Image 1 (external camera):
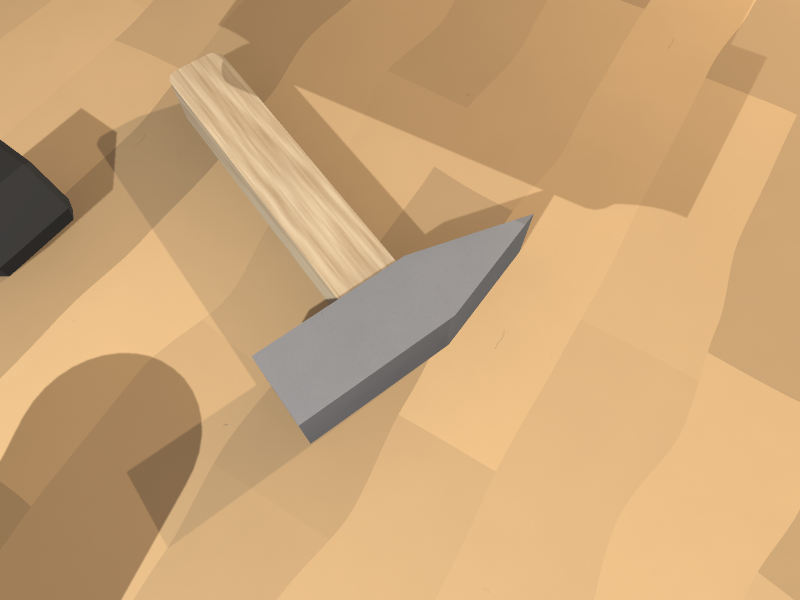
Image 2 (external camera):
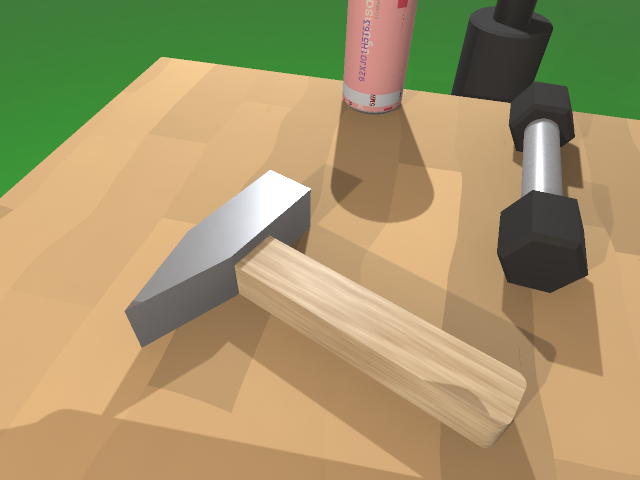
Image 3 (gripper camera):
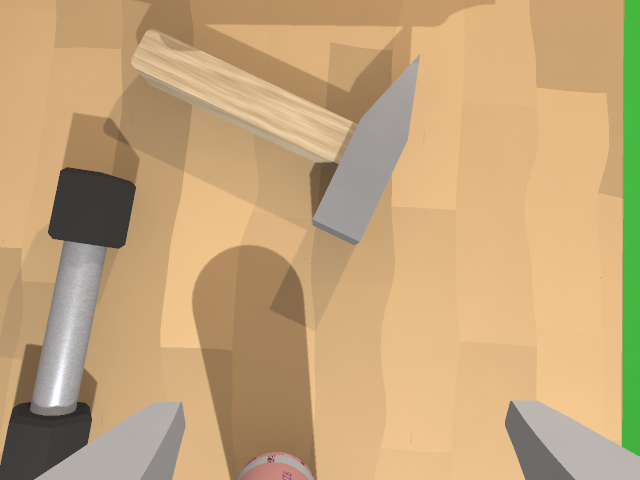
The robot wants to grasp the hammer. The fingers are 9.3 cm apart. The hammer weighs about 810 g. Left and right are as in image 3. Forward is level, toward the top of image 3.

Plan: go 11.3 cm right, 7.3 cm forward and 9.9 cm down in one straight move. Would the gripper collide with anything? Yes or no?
No
